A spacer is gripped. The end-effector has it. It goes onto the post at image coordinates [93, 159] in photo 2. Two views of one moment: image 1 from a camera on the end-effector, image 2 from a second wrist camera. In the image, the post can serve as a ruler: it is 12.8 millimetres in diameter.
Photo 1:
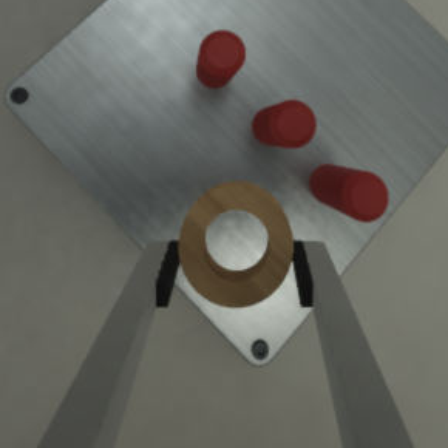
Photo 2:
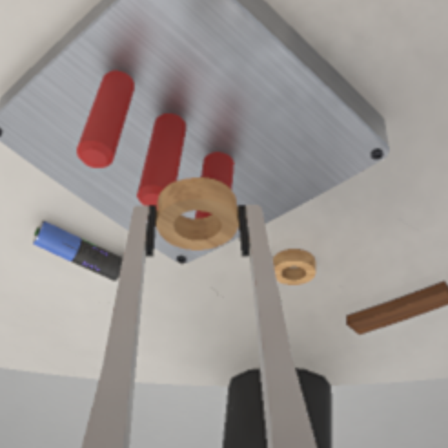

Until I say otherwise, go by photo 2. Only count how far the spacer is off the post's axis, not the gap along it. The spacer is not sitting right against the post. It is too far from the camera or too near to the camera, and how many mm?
Too near to the camera, by 13 mm.
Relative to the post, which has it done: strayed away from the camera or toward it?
toward
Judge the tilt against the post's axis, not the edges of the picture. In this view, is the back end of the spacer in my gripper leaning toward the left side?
No
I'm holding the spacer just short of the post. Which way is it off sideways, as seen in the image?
Right.
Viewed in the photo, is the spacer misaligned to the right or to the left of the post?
Right
